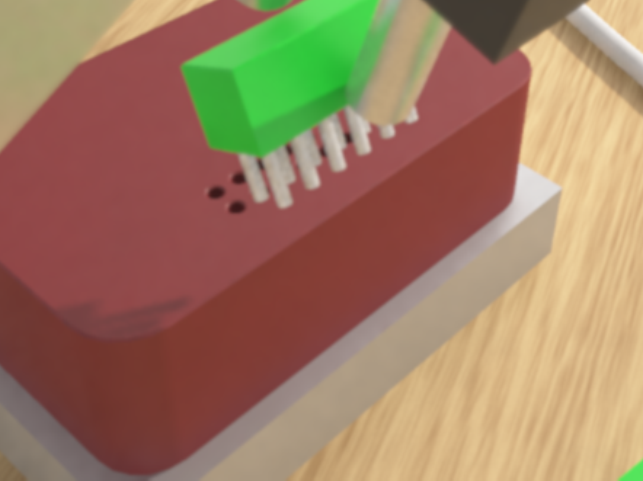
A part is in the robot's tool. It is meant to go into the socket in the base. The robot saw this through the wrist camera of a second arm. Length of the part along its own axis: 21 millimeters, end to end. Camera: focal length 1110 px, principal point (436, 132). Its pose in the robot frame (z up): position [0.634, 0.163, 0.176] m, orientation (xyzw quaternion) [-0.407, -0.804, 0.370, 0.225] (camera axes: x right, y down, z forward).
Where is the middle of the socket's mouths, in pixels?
(283, 163)
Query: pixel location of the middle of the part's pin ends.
(339, 157)
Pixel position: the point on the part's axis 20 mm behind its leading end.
(298, 26)
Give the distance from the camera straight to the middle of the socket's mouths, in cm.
19.1 cm
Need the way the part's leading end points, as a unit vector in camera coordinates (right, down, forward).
[0.24, 0.89, 0.39]
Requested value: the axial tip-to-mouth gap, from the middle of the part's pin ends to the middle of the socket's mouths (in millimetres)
22.4 mm
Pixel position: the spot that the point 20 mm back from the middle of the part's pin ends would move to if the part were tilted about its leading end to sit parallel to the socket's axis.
(340, 40)
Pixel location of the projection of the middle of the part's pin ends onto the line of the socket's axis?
(279, 56)
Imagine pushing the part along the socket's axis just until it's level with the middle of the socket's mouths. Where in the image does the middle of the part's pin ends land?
(338, 268)
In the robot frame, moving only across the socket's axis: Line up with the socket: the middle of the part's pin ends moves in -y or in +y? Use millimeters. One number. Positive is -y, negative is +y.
+22.8
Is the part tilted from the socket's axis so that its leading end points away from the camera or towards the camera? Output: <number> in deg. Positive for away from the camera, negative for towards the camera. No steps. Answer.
-17
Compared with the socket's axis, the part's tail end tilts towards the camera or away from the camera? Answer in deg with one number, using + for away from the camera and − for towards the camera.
+17
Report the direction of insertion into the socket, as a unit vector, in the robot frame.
[0.00, 0.00, -1.00]
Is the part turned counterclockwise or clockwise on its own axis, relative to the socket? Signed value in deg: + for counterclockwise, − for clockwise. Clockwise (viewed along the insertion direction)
+1
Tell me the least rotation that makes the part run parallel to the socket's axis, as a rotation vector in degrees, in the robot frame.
[-23, 2, 0]
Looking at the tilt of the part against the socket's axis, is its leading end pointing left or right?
Right
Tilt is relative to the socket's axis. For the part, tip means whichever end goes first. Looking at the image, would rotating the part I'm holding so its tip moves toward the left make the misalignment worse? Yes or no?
No
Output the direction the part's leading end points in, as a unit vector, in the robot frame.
[0.04, 0.39, -0.92]
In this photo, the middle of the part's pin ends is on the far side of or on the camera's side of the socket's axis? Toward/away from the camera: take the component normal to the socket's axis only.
Camera's side
